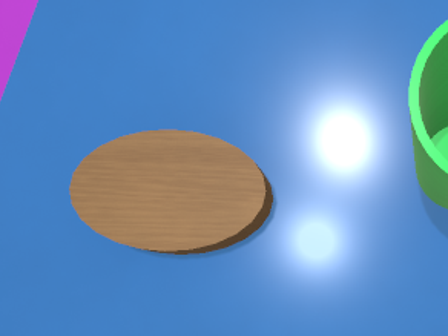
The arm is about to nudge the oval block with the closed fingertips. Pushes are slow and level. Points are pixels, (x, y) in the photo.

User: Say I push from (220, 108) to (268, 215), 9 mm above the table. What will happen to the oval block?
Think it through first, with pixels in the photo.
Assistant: In the photo, it goes mostly down.
The center of mass is at (174, 194).
The push's line passes right of the center of mass.
Pushing down, right of the center of mass, turns it clockwise.
Answer: It slides, and turns clockwise by about 35° (seen from above).
